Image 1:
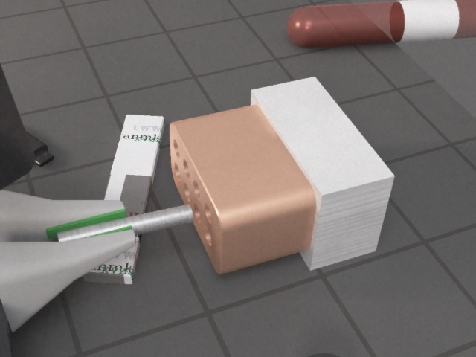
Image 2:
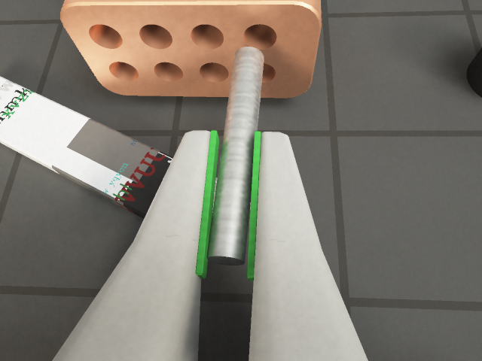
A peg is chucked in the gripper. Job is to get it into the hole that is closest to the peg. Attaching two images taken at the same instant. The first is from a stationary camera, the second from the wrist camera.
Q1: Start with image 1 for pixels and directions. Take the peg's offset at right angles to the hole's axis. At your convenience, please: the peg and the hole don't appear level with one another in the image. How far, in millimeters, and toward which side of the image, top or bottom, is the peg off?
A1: Toward the top, 1.4 mm
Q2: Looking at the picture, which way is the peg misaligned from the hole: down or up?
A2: Up
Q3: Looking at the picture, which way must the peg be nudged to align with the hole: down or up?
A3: Down
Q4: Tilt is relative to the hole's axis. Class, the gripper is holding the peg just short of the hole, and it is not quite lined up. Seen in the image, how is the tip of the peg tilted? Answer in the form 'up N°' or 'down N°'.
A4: down 2.0°
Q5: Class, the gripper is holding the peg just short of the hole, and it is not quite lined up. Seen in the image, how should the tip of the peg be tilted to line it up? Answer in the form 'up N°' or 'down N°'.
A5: up 2.0°
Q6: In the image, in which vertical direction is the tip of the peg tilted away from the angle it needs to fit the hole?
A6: Down
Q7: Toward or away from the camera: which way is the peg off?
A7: Away from the camera
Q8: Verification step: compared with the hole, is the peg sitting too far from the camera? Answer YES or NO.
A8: YES
